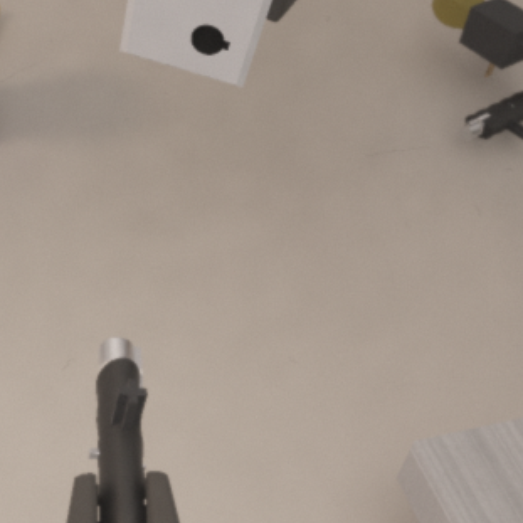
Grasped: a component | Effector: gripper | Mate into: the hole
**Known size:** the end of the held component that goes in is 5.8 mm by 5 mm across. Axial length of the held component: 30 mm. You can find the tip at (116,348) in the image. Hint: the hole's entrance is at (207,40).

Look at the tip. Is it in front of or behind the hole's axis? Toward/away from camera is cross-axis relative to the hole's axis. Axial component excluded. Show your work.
Tip at (116,348), hole at (207,40)
Gap along the axis ≈ 51.1 mm
Pushed straight in, it lands at (193,93)
Its miss has a component of 55.1 px away from the viewer
Scale that way ≈ 5.33 px/mm
Offset = 55.1 / 5.33 = 10.3 mm
So: behind
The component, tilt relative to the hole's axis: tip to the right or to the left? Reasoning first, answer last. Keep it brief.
Tip at (116,348)
20 mm back along its center line: (120,474)
If it were straight, that would be at (78,476)
The difference has a component of 40.0 px to the right
At about 7.9 px/mm, that's 40.0 / 7.9 = 5.1 mm
Its rear end leans asin(5.1 / 20) = 15° that way, so its tip points to the left
So: left
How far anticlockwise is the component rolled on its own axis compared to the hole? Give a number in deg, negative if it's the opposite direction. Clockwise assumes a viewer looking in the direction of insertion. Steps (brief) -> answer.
Across its tip, its midline runs from (95,347) to (137,349)
Matched to the hole, that would run from (95,346) to (137,349)
So it's rolled about 1° anticlockwise
So: +1
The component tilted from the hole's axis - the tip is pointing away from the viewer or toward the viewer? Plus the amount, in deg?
away, 8 degrees
